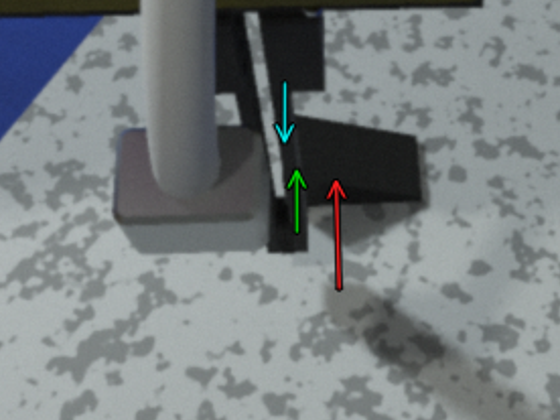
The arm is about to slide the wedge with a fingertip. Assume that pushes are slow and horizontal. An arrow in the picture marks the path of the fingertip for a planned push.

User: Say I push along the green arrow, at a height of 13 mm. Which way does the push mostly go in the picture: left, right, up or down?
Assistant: up

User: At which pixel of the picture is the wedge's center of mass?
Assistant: (335, 162)

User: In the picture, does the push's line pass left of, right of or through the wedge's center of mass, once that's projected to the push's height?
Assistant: Left of it

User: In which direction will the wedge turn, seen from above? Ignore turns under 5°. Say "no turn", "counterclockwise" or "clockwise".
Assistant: clockwise
